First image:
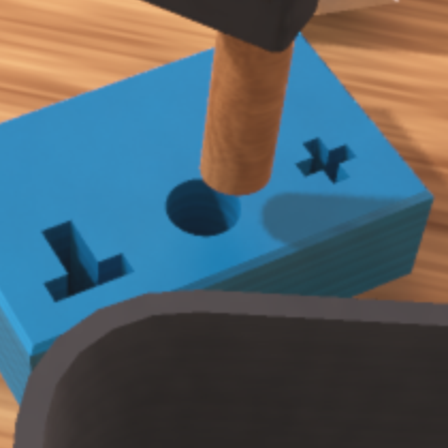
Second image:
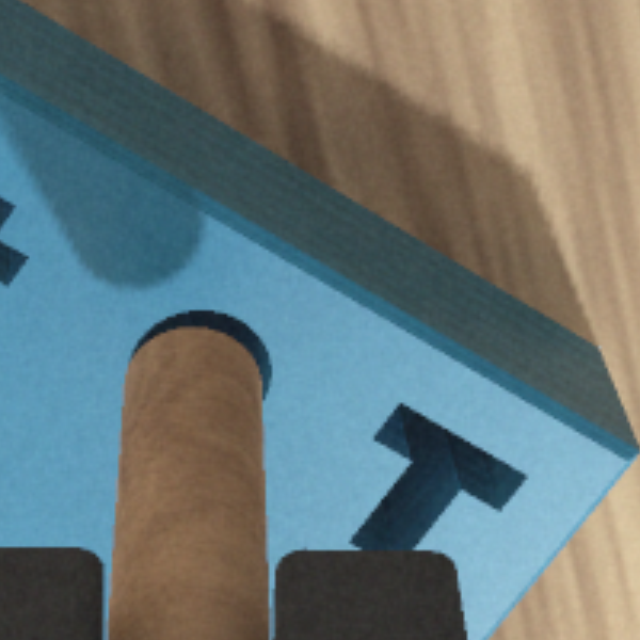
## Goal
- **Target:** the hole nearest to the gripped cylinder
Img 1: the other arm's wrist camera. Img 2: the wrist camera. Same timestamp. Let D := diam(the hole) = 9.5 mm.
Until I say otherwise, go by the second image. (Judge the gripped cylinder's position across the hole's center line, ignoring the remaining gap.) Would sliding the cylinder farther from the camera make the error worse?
No

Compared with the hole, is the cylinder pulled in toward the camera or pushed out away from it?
Pulled in

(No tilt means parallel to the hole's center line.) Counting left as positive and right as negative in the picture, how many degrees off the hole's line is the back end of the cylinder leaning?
3.0°

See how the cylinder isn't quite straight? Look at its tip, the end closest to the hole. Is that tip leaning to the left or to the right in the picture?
Right
